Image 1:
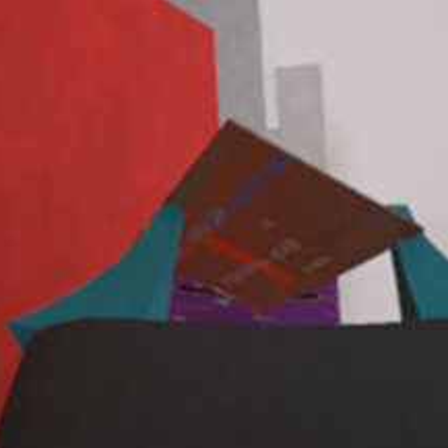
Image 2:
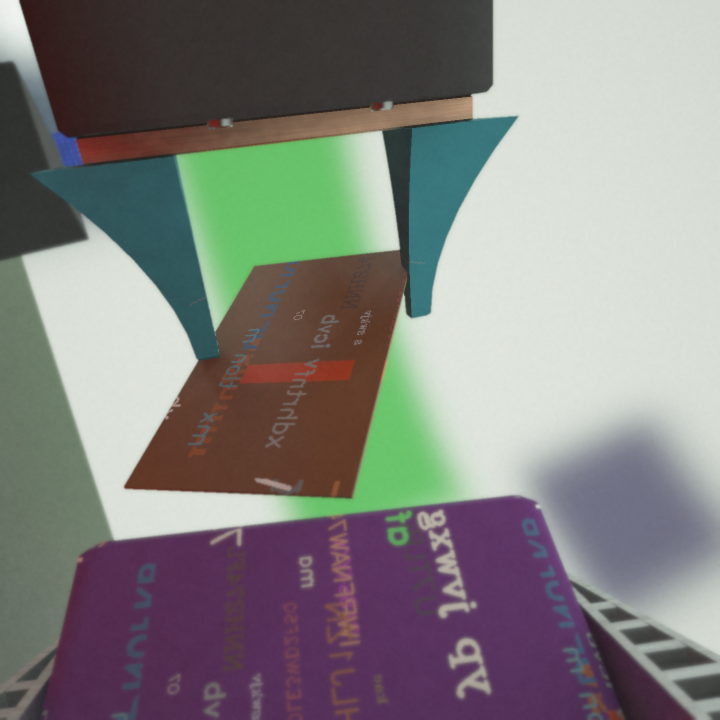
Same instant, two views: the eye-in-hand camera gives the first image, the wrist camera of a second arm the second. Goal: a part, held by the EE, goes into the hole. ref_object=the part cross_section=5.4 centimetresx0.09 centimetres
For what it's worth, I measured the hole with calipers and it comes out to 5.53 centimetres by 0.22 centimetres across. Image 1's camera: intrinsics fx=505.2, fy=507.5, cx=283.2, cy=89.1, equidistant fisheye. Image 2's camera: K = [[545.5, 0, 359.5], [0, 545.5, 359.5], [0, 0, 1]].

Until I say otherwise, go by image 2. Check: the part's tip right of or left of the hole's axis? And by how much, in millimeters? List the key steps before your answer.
Tip at (229, 493), hole at (331, 560)
Gap along the axis ≈ 16.1 mm
Pushed straight in, it lands at (226, 569)
Its miss has a component of 106.1 px left
Scale that way ≈ 5.37 px/mm
Offset = 106.1 / 5.37 = 19.8 mm
So: left, 19.8 mm

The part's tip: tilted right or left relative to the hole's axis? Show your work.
Tip at (229, 493)
50 mm back along its center line: (298, 333)
If it were straight, that would be at (235, 329)
The difference has a component of 62.5 px right
At about 3.76 px/mm, that's 62.5 / 3.76 = 16.6 mm
Its rear end leans asin(16.6 / 50) = 19° that way, so its tip points left
So: left

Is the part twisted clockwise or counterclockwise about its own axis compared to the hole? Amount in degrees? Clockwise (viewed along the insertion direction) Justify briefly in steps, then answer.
Across its tip, its midline runs from (128, 488) to (345, 498)
Matched to the hole, that would run from (115, 470) to (350, 517)
So it's rolled about 16° clockwise
So: clockwise, 16°

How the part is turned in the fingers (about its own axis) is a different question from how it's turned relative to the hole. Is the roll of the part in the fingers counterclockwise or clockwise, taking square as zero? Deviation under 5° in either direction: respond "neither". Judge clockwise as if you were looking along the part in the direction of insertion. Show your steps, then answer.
Across its tip, its midline runs from (128, 488) to (345, 498)
Square in the fingers, that would run from (115, 470) to (350, 517)
So it's rolled about 16° clockwise
So: clockwise
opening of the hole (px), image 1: (247, 293)
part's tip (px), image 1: (197, 282)
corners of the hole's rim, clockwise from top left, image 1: (177, 284), (317, 293), (317, 299), (176, 290)
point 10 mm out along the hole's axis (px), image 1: (250, 286)
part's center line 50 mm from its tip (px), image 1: (260, 235)
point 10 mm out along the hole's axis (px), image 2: (327, 513)
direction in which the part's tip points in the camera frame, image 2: [-0.21, 0.69, -0.69]
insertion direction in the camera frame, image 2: [0.13, 0.71, -0.69]
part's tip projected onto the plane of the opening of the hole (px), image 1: (196, 294)

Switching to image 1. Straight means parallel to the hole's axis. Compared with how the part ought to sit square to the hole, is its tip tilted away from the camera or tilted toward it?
Toward it

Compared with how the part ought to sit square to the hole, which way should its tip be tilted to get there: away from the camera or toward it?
Away from the camera
